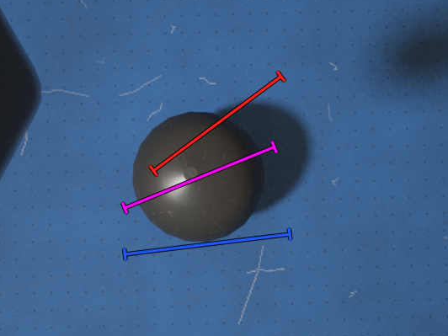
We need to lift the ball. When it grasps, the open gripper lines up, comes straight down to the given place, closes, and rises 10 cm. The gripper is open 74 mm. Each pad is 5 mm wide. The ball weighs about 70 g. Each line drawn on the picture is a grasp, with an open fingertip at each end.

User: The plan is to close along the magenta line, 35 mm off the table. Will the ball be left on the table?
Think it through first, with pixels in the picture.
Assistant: Open fingertips: (124, 208) and (274, 146)
Way in: clear.
The fingers overlap it by 26 mm from their tips.
Width at the pads: 59 mm
Once gripped, the pads press on it about 10° from head-on.
Weight: about 70 g
Center of mass: (199, 176), 1 mm horizontally from the middle of where it's gripped
The pads can hold that.
Answer: No
